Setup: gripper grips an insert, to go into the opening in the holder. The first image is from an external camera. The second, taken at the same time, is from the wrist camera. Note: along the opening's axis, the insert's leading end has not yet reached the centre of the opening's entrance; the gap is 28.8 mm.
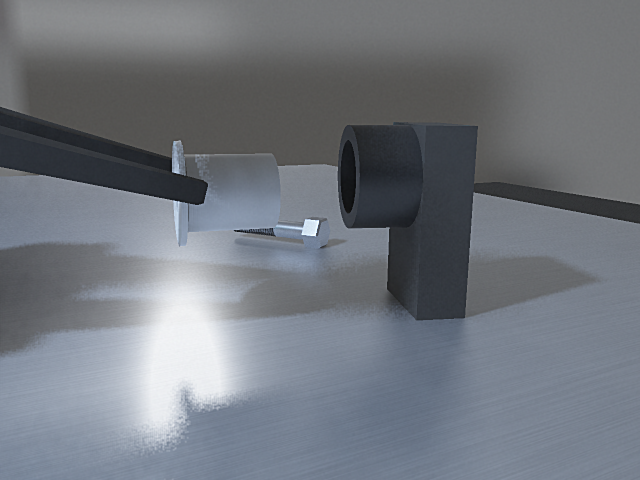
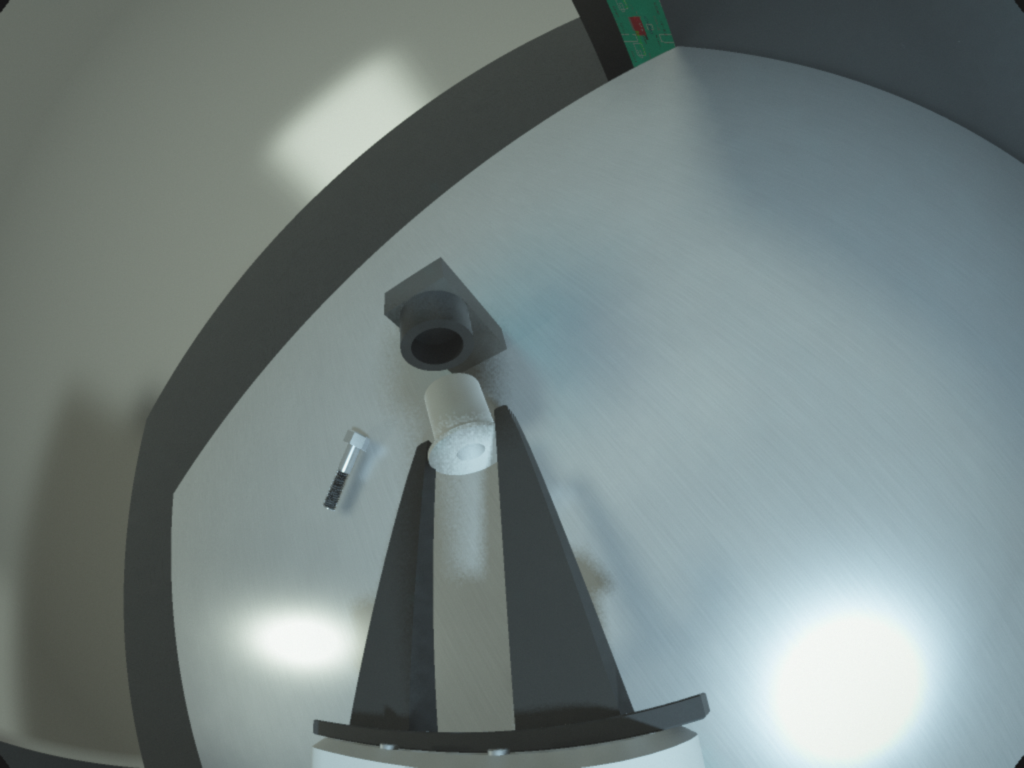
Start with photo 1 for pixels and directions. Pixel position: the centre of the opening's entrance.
[347, 177]

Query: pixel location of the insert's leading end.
[271, 190]

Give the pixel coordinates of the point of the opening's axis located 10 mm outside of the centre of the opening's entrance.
[321, 177]

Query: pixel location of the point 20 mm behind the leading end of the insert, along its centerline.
[216, 192]

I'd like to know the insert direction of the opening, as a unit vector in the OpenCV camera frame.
[0.99, -0.02, 0.17]

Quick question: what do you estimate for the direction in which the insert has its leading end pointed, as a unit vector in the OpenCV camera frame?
[0.95, -0.05, 0.30]

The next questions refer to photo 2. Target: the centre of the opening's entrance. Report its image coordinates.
[437, 347]

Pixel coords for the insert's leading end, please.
[452, 393]

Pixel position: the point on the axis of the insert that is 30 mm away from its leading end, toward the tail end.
[468, 444]

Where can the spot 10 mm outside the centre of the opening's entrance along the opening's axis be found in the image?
[439, 361]

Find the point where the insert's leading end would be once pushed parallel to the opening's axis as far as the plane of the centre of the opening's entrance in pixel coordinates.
[446, 349]

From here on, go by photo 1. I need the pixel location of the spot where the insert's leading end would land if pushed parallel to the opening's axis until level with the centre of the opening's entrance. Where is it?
[348, 190]

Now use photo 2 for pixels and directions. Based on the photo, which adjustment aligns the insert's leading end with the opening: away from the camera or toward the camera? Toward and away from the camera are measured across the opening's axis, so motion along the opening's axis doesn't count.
Toward

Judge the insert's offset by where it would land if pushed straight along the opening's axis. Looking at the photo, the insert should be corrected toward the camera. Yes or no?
Yes

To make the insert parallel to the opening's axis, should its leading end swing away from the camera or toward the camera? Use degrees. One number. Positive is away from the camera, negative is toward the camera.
-4

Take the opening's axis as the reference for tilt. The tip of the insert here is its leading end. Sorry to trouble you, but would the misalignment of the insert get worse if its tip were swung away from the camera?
Yes
